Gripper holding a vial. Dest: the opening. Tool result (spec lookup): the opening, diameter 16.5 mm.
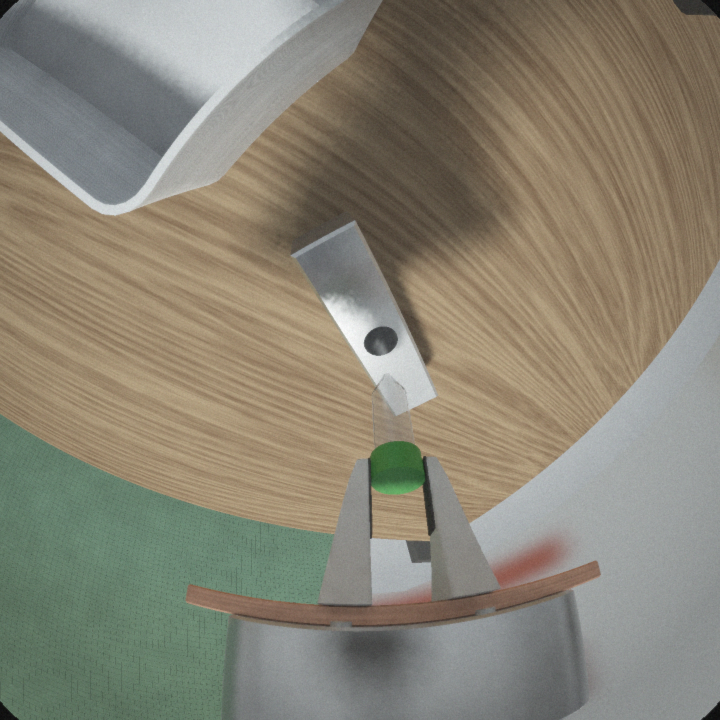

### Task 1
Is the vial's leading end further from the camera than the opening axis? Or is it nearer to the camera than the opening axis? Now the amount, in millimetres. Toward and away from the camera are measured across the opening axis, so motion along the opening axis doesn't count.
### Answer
further, 10.2 mm

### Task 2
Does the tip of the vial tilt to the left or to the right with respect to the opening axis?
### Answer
right

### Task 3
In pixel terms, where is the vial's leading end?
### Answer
(386,376)

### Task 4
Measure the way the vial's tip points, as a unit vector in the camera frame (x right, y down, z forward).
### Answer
[0.00, -0.59, 0.81]

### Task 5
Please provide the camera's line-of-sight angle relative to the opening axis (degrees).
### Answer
36°

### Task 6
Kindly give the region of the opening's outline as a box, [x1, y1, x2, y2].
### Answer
[363, 326, 397, 355]

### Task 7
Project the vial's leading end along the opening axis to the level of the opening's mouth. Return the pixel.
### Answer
(380,359)

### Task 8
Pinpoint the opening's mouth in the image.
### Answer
(380,341)

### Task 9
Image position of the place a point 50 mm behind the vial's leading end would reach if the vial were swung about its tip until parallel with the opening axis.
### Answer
(419,466)

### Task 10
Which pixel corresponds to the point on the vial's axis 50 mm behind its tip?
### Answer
(396,468)

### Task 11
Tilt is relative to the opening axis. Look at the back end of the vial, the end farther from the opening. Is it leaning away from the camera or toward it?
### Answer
Toward it

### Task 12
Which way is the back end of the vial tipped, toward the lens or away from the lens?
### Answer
Toward the lens
